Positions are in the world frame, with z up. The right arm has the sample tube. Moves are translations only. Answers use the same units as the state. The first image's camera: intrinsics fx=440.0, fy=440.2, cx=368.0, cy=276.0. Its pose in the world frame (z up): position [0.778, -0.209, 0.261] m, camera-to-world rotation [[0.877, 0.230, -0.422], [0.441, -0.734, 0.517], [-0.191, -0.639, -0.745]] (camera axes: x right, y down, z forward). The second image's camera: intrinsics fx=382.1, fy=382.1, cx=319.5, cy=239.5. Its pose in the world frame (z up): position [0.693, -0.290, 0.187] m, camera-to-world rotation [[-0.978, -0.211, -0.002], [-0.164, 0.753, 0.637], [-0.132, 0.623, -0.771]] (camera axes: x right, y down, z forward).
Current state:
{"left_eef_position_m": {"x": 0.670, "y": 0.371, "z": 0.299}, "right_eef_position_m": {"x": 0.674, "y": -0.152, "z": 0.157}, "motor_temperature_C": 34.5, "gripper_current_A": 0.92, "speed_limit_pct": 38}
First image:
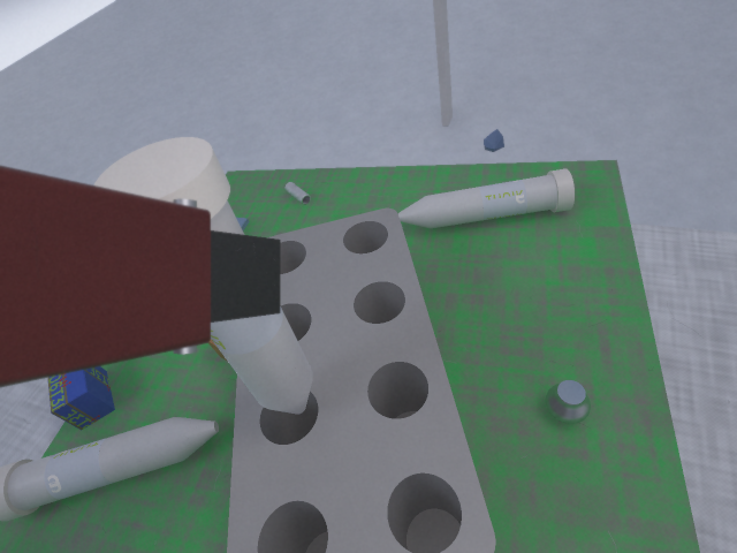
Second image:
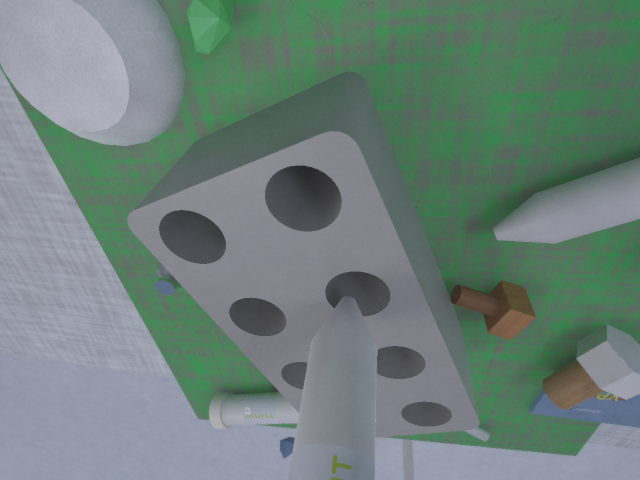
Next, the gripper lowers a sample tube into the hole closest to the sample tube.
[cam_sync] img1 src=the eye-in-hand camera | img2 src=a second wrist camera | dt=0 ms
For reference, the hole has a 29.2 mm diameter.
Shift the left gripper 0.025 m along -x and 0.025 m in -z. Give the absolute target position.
{"x": 0.645, "y": 0.371, "z": 0.274}
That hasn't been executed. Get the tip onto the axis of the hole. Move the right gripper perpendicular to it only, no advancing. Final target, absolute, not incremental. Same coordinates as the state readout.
{"x": 0.671, "y": -0.157, "z": 0.157}
